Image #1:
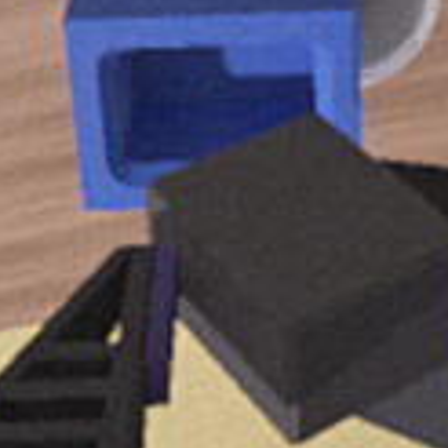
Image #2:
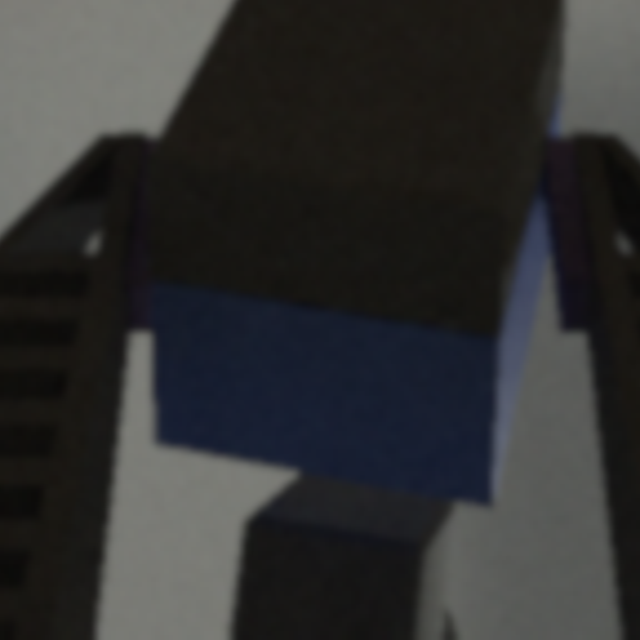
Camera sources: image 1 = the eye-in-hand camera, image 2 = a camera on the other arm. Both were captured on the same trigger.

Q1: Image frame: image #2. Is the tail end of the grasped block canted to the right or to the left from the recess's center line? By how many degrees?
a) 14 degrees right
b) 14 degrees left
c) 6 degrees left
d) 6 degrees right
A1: c
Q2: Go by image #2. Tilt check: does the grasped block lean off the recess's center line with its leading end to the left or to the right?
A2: right
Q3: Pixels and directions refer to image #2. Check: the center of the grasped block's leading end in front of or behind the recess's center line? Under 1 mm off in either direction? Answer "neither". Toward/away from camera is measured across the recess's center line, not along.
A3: in front
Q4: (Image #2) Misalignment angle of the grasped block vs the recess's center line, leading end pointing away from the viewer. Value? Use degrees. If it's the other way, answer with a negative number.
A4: 33
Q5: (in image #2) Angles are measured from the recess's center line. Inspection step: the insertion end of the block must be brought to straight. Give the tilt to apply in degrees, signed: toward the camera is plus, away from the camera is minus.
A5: 33°
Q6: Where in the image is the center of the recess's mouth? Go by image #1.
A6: (217, 113)
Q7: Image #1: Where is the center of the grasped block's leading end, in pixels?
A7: (234, 198)
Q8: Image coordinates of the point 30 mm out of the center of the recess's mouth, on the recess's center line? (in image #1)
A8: (204, 313)
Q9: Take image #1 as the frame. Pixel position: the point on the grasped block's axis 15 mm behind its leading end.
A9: (323, 284)
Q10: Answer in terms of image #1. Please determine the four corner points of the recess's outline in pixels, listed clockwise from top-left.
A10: (112, 58), (314, 51), (318, 167), (123, 174)
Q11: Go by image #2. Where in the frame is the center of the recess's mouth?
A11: (368, 329)
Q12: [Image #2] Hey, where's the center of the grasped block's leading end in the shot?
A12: (356, 503)
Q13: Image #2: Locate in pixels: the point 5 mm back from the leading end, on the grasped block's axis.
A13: (347, 574)
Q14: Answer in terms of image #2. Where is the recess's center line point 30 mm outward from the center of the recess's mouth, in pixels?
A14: (362, 637)
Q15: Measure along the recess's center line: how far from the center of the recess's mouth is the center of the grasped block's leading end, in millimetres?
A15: 14.4 mm
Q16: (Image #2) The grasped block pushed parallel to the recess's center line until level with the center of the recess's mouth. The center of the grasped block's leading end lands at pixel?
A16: (359, 349)
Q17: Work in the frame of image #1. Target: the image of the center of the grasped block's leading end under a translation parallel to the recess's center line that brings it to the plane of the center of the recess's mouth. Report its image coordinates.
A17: (238, 111)
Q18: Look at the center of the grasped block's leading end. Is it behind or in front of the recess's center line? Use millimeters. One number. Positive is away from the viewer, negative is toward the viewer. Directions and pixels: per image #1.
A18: -0.4
